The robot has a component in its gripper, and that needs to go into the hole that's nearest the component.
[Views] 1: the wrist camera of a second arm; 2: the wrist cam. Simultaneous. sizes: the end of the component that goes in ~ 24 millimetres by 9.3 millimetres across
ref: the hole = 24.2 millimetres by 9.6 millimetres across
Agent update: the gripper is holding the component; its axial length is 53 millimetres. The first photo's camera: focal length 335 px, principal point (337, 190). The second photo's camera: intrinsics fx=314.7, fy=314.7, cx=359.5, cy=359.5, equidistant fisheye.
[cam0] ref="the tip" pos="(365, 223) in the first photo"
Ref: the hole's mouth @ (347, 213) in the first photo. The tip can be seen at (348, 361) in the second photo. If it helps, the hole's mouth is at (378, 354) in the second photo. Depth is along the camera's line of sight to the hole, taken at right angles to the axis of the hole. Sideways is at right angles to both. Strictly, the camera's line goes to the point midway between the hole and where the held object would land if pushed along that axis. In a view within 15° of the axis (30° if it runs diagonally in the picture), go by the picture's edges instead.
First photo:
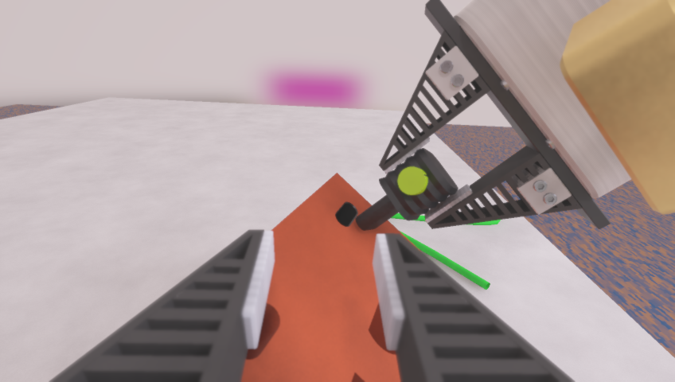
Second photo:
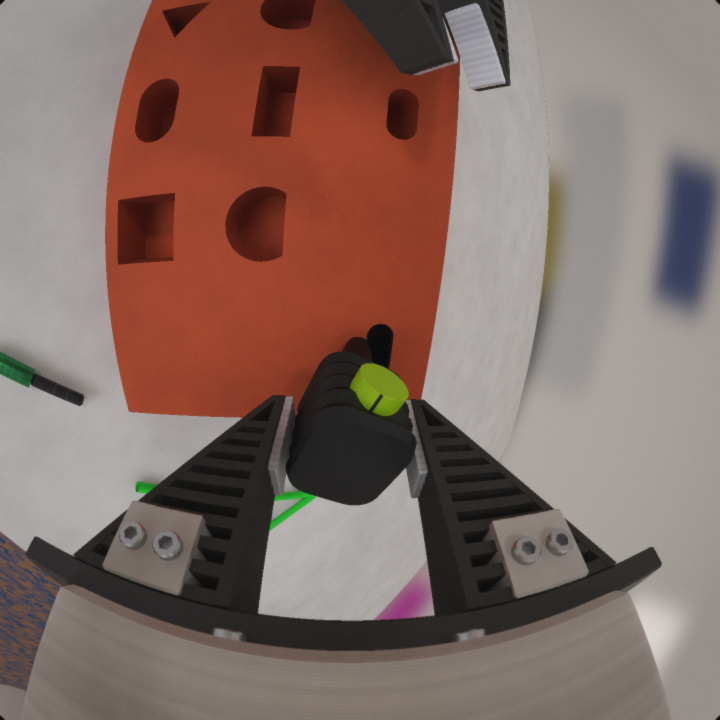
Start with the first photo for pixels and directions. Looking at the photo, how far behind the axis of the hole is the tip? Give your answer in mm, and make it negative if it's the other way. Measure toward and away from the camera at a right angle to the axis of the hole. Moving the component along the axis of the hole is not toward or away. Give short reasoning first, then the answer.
The first photo: tip at (365, 223), hole at (347, 213)
The second photo: tip at (348, 361), hole at (378, 354)
Let g be the gap along the axis, d the offset away from the first photo's camera, and s the offset downward in the first photo
s ≈ 11.5 mm
In the first photo it looks 3.5 mm out along the axis: 0.85 g + 0.52 d - 0.02 s = 3.5
In the second photo it looks -10.9 mm across the axis (right is positive): -0.67 d - 0.75 s = -10.9
Solving: g = 2.3 mm, d = 3.4 mm
Answer: 3.4

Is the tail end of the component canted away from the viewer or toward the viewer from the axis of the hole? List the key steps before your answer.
If it were straight, the component would be seen about 60° from end-on
It's seen about 69° from end-on
Its tail end leans 69 - 60 = 9° away from the viewer, so its tip points toward the viewer
Answer: away

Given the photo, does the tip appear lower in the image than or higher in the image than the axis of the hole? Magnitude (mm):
11.5 mm lower

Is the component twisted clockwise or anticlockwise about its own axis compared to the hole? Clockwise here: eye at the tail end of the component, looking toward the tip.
clockwise

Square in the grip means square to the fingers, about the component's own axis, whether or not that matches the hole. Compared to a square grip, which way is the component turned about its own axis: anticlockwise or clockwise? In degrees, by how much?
25° clockwise

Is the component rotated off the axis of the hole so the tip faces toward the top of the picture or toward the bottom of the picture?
up
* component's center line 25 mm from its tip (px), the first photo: (399, 199)
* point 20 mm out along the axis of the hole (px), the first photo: (368, 191)
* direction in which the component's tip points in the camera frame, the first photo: [-0.73, 0.58, 0.36]
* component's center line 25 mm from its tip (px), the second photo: (348, 401)
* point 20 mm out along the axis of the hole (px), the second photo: (391, 376)
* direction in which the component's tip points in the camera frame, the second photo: [-0.03, -0.50, 0.87]
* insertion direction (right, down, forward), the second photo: [-0.18, -0.38, 0.91]
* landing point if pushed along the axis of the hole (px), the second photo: (348, 359)
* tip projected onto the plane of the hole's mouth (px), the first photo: (362, 225)
